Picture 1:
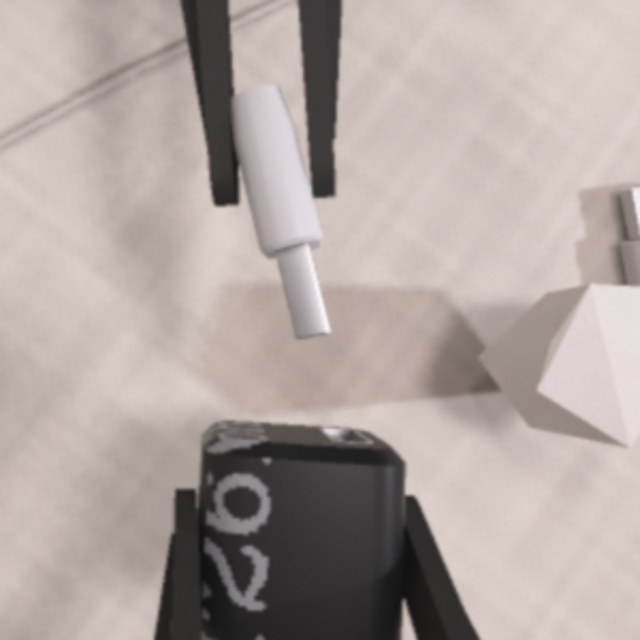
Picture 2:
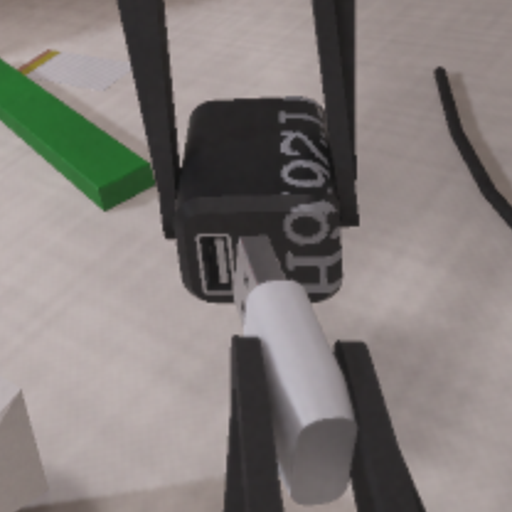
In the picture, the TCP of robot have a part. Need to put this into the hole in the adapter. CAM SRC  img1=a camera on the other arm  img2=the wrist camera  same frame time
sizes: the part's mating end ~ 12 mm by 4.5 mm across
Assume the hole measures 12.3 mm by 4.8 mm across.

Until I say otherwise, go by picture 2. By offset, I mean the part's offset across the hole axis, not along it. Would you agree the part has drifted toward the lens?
Yes
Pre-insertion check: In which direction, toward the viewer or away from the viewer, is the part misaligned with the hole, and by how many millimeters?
Toward the viewer, 13.2 mm
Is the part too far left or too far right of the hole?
right
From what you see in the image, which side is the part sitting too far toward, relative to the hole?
The right
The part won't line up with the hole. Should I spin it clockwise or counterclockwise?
Spin it 9° counterclockwise.
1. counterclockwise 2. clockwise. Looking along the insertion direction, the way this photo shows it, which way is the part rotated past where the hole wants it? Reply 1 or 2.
2
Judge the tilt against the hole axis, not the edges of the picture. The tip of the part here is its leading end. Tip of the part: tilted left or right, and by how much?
Left by 15°
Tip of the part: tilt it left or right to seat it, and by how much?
Right by 15°
